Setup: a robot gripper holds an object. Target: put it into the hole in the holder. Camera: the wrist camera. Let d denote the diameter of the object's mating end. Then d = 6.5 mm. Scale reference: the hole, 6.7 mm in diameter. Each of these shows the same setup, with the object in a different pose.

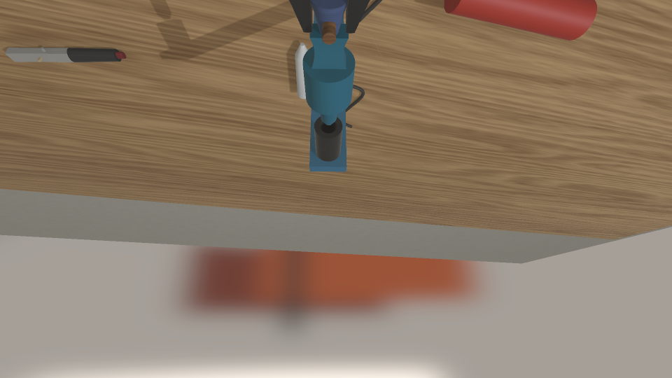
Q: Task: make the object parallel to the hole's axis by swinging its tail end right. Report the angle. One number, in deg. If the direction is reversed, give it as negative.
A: 0
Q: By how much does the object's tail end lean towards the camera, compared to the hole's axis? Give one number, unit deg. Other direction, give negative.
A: 0
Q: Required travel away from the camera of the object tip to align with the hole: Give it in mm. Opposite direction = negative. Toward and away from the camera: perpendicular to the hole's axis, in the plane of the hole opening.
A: 0.0
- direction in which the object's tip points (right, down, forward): [-0.02, 0.39, 0.92]
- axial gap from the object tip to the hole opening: 2.7 mm

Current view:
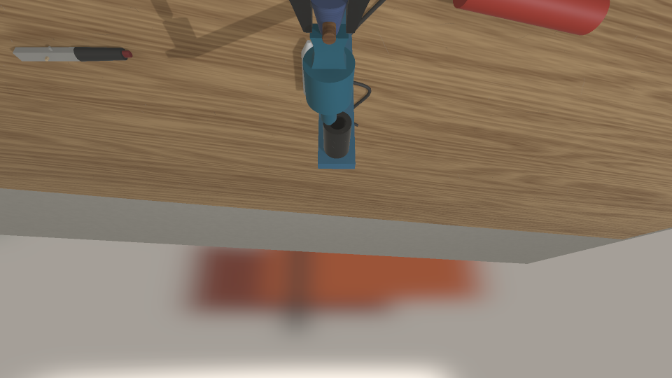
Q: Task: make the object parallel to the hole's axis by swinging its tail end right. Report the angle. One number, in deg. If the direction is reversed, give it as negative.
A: 0
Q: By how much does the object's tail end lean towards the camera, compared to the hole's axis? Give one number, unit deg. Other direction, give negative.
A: 0
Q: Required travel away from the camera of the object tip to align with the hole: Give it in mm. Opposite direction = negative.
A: 0.3
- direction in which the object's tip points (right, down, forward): [-0.02, 0.39, 0.92]
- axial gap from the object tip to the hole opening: 0.2 mm

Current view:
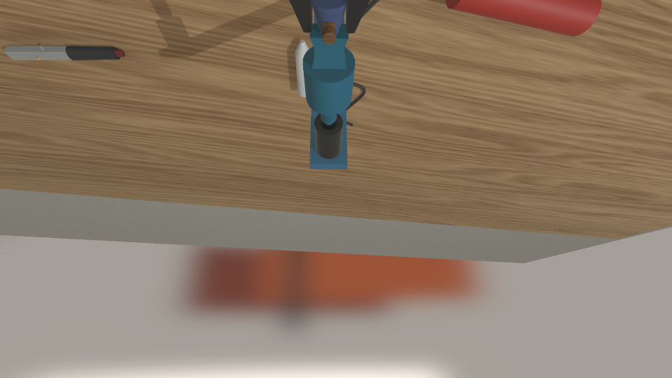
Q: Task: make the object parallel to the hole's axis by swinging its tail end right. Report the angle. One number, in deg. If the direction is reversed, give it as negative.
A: 0
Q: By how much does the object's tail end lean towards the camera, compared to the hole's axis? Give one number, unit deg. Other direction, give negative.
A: 0
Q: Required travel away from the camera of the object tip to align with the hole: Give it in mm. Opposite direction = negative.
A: 0.0
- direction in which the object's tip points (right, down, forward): [-0.02, 0.39, 0.92]
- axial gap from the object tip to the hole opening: 0.1 mm

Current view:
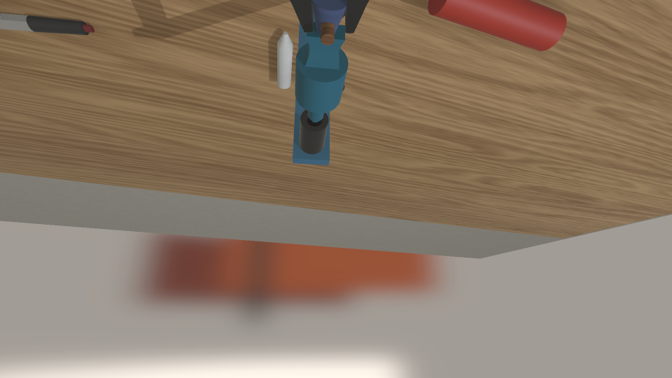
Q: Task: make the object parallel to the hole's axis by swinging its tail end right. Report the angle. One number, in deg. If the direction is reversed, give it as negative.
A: 0
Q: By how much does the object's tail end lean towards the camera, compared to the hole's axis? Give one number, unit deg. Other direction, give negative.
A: 0
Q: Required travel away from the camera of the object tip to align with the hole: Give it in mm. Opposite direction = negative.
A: 1.9
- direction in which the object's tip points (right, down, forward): [-0.13, 0.36, 0.92]
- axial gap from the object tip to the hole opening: 2.6 mm
